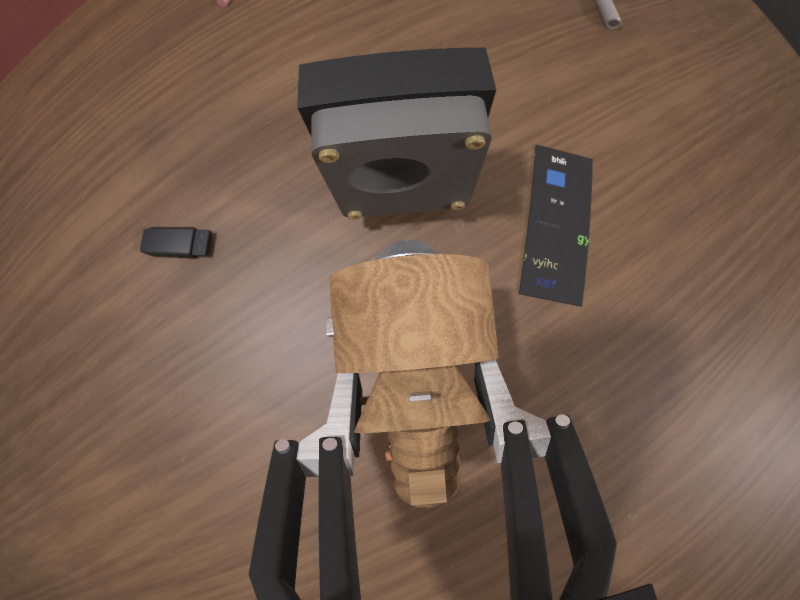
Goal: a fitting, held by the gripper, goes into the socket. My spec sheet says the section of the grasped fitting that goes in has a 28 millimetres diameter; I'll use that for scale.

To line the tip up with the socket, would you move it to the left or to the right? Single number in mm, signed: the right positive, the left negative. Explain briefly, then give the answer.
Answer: Tip at (406, 245), socket at (389, 177)
Gap along the axis ≈ 24.1 mm
Pushed straight in, it lands at (400, 185)
Its miss has a component of 9.8 px to the right
Scale that way ≈ 2.66 px/mm
Offset = 9.8 / 2.66 = 3.7 mm
=> -3.7
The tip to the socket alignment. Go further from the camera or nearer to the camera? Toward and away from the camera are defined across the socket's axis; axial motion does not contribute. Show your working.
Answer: Tip at (406, 245), socket at (389, 177)
Gap along the axis ≈ 24.1 mm
Pushed straight in, it lands at (400, 185)
Its miss has a component of 9.5 px further from the camera
Scale that way ≈ 1.07 px/mm
Offset = 9.5 / 1.07 = 8.9 mm
=> Nearer
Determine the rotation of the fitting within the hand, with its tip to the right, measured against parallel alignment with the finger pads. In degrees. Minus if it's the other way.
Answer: 0
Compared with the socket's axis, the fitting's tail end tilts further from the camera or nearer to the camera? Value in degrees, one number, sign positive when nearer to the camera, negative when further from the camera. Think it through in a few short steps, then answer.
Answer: If it were straight, the fitting would be seen about 75° from end-on
It's seen about 75° from end-on
Its tail end leans 75 - 75 = 0°
=> 0
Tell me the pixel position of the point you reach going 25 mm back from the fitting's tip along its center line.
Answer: (412, 312)
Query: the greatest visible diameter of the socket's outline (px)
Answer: 78 px
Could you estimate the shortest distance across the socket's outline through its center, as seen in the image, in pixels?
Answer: 32 px
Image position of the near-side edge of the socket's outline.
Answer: (387, 159)
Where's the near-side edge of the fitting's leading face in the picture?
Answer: (406, 240)
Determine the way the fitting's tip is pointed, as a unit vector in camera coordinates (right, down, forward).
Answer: [-0.09, -0.99, 0.13]
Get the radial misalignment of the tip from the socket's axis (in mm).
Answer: 9.6 mm
